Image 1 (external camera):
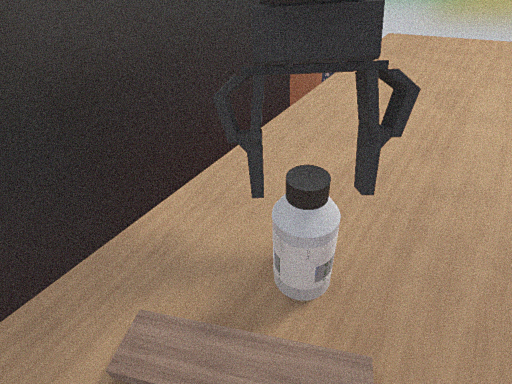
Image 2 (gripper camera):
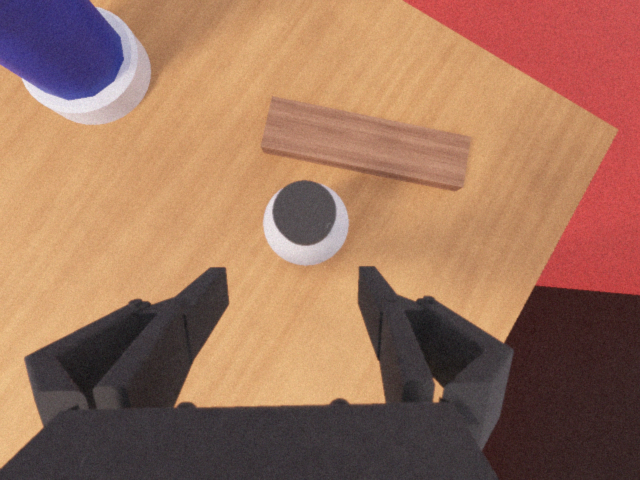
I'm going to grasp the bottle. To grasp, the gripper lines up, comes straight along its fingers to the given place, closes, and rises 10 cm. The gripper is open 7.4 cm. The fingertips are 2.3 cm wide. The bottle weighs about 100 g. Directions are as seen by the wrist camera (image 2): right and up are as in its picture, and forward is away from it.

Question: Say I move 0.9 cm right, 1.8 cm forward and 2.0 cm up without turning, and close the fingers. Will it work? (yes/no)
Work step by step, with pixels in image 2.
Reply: Open fingertips: [251, 249] and [367, 248]
Their height above the table: 4.6 cm
Way in: clear.
The fingers overlap it by 3.6 cm from their tips.
Width at the pads: 4.5 cm
Once gripped, the pads press on it about 5° from head-on.
Weight: about 100 g
Center of mass: [307, 229]
The pads can hold that.
Answer: yes
